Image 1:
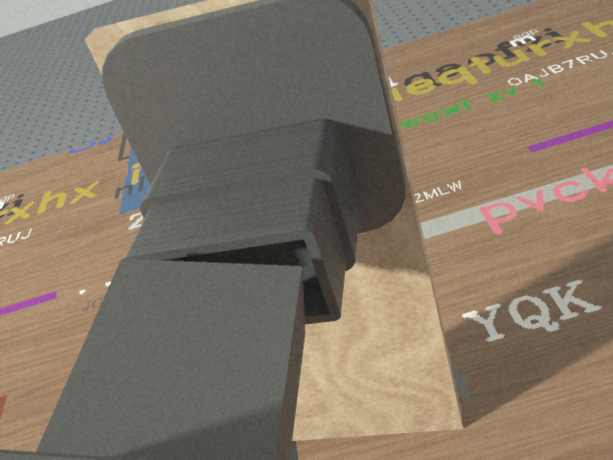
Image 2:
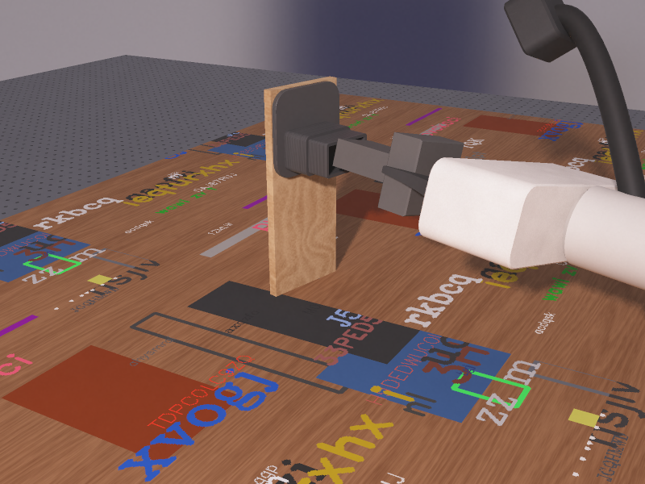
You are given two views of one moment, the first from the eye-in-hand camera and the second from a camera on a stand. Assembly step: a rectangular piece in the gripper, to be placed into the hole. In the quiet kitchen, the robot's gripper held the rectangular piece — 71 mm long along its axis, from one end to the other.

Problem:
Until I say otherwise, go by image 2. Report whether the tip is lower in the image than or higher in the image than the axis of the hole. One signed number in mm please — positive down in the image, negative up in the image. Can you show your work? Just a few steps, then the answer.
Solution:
Tip at (350, 152), hole at (347, 155)
Gap along the axis ≈ 4.3 mm
Pushed straight in, it lands at (345, 151)
Its miss has a component of 4.0 px up in the image
Scale that way ≈ 1.49 px/mm
Offset = 4.0 / 1.49 = 2.7 mm
So: -2.7

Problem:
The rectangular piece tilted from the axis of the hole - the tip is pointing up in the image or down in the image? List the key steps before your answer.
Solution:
Tip at (350, 152)
50 mm back along its center line: (409, 170)
If it were straight, that would be at (408, 167)
The difference has a component of 3.0 px down in the image
At about 1.59 px/mm, that's 3.0 / 1.59 = 1.9 mm
Its rear end leans asin(1.9 / 50) = 2° that way, so its tip points up in the image
So: Up

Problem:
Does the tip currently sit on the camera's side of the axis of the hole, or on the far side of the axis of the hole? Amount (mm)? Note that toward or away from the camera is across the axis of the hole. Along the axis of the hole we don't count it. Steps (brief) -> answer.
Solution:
Image 2: tip at (350, 152), hole at (347, 155)
Image 1: tip at (217, 292), hole at (233, 289)
Let g be the gap along the axis, d the offset away from image 2's camera, and s the offset downward in image 2
s ≈ -2.7 mm
In image 2 it looks 1.7 mm out along the axis: 0.76 g + 0.65 d = 1.7
In image 1 it looks -2.7 mm across the axis (right is positive): 0.99 d + 0.16 s = -2.7
Solving: g = 4.2 mm, d = -2.3 mm
So: Camera's side, 2.3 mm

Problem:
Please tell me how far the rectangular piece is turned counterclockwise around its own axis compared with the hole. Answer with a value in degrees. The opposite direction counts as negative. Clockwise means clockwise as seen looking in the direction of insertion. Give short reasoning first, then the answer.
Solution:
Across its tip, its midline runs from (348, 164) to (353, 140)
Matched to the hole, that would run from (350, 163) to (351, 141)
So it's rolled about 14° clockwise
So: -14

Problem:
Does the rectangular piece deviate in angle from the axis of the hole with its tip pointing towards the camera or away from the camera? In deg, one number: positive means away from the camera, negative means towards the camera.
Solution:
-1

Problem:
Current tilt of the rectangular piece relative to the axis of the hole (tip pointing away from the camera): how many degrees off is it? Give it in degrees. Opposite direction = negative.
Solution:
-1
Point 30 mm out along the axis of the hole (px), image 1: (198, 413)
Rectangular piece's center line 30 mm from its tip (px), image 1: (181, 427)
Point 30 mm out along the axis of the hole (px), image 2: (380, 164)
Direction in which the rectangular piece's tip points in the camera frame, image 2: [-0.72, -0.30, 0.63]
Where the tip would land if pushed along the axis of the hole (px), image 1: (222, 278)
